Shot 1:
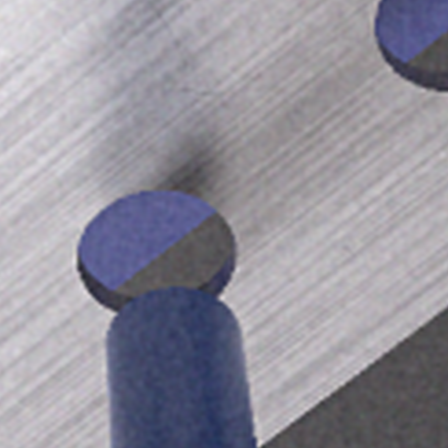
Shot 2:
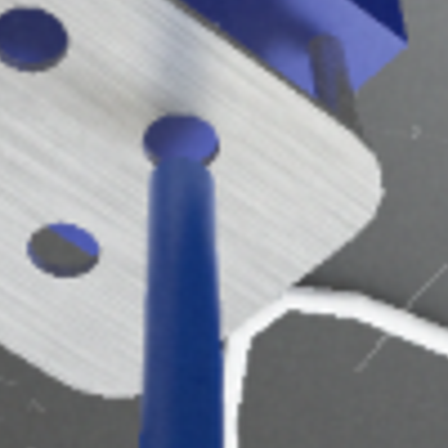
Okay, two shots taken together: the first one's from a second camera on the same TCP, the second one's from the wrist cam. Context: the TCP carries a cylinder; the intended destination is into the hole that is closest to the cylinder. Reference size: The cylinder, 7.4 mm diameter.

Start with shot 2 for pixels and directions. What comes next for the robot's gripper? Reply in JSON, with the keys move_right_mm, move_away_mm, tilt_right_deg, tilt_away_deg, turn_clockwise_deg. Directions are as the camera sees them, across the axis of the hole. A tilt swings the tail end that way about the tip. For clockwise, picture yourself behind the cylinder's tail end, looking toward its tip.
{"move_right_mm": -0.1, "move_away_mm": 0.6, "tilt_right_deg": 0, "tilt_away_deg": 0, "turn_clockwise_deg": 0}
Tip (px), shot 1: [174, 343]
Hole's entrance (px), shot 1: [156, 256]
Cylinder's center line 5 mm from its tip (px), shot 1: [180, 411]
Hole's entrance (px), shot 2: [180, 144]
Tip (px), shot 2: [181, 183]
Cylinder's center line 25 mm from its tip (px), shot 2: [182, 384]
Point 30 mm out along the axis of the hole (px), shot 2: [182, 371]
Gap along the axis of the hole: 7 mm
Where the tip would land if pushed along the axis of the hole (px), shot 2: [181, 140]
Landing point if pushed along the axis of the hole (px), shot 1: [166, 258]
